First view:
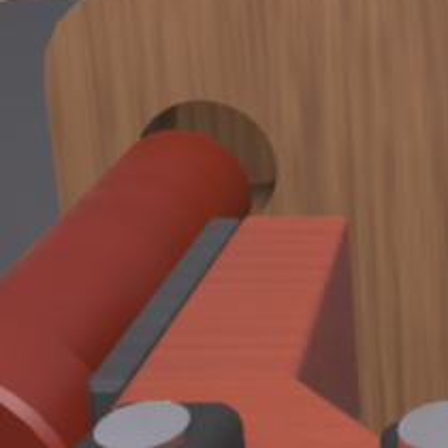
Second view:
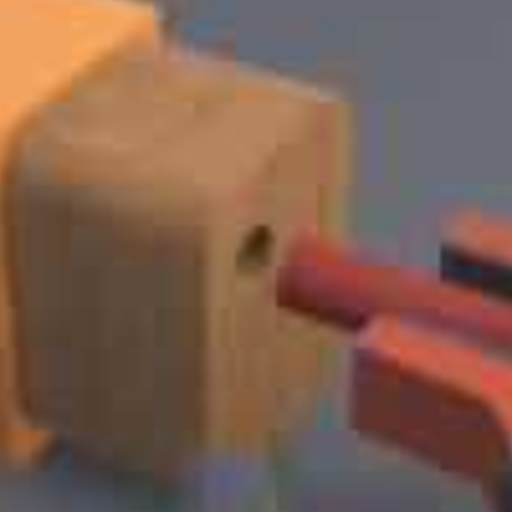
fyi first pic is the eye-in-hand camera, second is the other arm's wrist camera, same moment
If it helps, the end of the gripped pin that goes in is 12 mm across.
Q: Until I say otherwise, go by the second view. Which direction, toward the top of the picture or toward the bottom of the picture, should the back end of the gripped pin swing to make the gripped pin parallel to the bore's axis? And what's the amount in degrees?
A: 0°

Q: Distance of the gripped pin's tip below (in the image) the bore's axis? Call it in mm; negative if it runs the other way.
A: -0.4
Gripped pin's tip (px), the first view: (182, 194)
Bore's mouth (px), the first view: (206, 167)
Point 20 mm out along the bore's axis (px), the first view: (124, 264)
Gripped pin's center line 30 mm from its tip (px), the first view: (32, 374)
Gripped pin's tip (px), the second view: (292, 272)
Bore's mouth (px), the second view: (252, 261)
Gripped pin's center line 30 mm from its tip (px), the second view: (468, 331)
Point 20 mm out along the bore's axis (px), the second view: (366, 300)
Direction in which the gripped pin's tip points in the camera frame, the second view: [-0.88, -0.25, 0.41]
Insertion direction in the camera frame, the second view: [-0.88, -0.24, 0.41]
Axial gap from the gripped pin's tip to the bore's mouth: 7.0 mm
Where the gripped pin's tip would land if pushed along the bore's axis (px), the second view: (253, 259)
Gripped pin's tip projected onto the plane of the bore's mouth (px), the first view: (208, 163)
